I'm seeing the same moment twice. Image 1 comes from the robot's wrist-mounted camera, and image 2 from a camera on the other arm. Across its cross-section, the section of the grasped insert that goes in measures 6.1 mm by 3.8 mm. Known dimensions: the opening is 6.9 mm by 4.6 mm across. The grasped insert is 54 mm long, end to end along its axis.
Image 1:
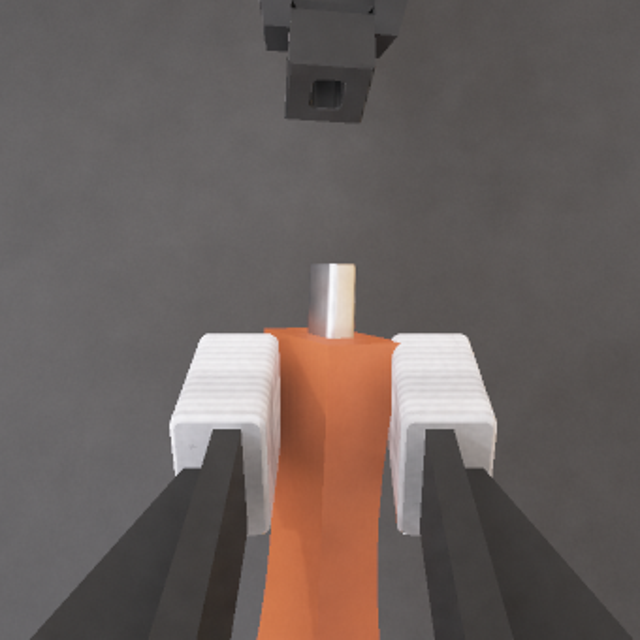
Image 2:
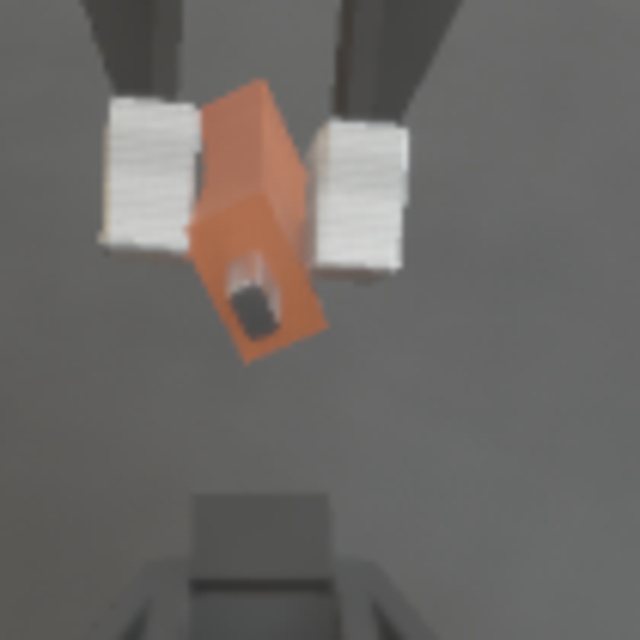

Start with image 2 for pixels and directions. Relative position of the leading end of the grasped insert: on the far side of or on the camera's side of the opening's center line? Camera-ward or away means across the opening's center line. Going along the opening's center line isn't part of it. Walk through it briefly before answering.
Image 2: tip at (254, 312), opening at (261, 537)
Image 1: tip at (333, 263), opening at (327, 95)
Let g be the gap along the axis, d the offset away from image 2's camera, and s the offset to the right in image 2
s ≈ -0.8 mm
In image 2 it looks 23.0 mm out along the axis: 0.81 g - 0.59 d = 23.0
In image 1 it looks 20.6 mm out along the axis: 0.81 g + 0.59 d - 0.05 s = 20.6
Solving: g = 26.9 mm, d = -2.1 mm
So: camera's side

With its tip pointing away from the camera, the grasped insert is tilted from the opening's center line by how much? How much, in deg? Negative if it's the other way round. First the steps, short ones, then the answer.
Tip at (254, 312)
50 mm back along its center line: (255, 161)
If it were straight, that would be at (255, 21)
The difference has a component of 123.2 px away from the camera
At about 6.87 px/mm, that's 123.2 / 6.87 = 17.9 mm
Its back end leans asin(17.9 / 50) = 21° that way, so its tip points towards the camera
So: -21

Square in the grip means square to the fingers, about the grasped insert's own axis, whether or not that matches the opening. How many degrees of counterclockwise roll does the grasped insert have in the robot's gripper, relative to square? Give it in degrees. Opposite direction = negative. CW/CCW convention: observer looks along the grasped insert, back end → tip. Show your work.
Across its tip, its midline runs from (237, 319) to (270, 305)
Square in the fingers, that would run from (235, 310) to (272, 314)
So it's rolled about 31° clockwise
So: -31

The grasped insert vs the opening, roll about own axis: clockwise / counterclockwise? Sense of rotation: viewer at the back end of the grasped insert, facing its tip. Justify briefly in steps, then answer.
Across its tip, its midline runs from (237, 319) to (270, 305)
Matched to the opening, that would run from (235, 312) to (272, 312)
So it's rolled about 25° clockwise
So: clockwise
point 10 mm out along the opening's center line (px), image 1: (326, 154)
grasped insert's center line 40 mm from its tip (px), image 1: (318, 610)
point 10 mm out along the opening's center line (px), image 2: (261, 453)
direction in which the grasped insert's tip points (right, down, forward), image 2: [0.01, 0.59, -0.80]
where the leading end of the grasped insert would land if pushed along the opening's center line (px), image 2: (253, 524)
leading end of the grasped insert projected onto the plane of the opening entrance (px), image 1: (333, 87)

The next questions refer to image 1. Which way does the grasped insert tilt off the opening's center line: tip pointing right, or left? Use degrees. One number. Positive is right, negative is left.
2

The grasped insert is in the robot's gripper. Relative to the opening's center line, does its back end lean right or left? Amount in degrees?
left, 2°
